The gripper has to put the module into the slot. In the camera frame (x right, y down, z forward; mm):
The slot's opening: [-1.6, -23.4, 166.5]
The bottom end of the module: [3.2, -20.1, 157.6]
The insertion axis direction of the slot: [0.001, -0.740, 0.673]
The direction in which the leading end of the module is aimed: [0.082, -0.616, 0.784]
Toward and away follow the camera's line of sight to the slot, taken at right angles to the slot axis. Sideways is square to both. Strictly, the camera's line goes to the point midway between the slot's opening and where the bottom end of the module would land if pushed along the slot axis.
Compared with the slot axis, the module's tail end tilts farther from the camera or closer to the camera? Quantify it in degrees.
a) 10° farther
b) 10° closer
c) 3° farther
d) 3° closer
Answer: b

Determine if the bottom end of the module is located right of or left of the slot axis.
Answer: Right

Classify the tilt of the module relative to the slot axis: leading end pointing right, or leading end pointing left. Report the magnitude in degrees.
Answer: Right, 5°

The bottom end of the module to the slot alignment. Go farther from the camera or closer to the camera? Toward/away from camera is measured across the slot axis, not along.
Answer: Farther
